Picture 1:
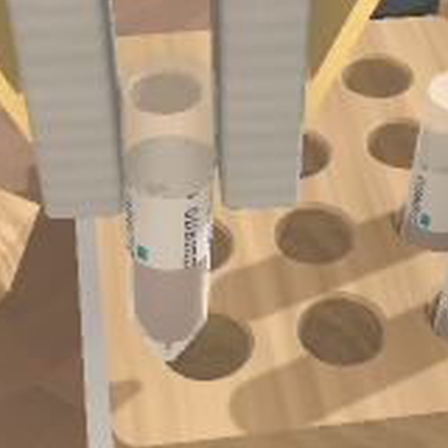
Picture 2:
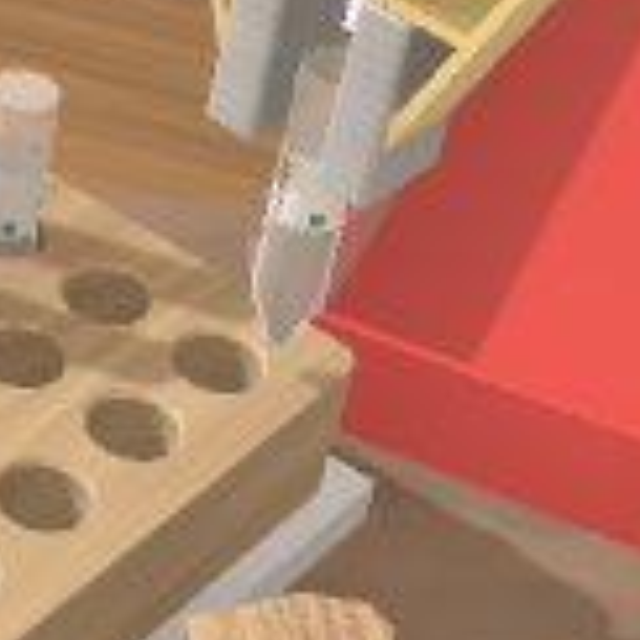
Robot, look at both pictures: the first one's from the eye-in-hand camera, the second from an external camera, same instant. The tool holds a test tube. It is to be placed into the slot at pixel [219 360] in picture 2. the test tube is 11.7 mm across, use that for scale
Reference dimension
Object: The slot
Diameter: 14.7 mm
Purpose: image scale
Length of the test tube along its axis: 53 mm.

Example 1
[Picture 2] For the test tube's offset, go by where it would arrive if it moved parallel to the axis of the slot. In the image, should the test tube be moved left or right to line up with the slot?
Left
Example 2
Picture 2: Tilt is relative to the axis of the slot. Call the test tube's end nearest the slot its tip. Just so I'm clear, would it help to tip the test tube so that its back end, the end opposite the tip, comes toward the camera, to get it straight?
Yes
